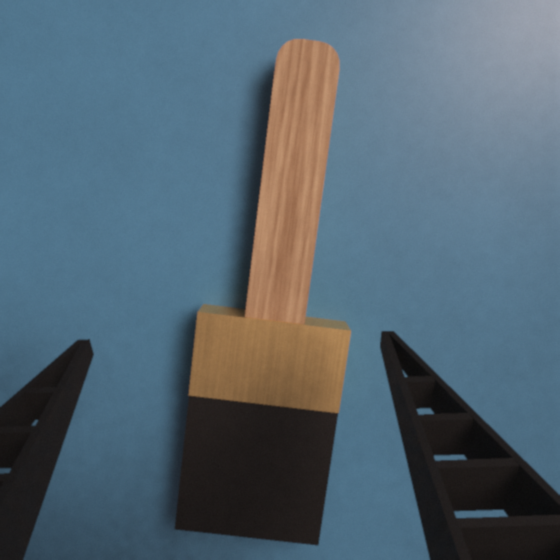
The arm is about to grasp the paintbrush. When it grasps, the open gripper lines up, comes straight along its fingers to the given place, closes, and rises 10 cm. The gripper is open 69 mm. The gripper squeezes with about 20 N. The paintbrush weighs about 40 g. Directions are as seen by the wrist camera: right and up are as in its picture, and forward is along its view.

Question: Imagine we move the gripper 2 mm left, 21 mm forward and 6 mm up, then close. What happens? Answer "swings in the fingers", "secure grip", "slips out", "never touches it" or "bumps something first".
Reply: never touches it

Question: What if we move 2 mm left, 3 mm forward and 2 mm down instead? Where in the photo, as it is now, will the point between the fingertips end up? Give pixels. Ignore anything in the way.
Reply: (228, 348)

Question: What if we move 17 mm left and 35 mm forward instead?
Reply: (189, 329)
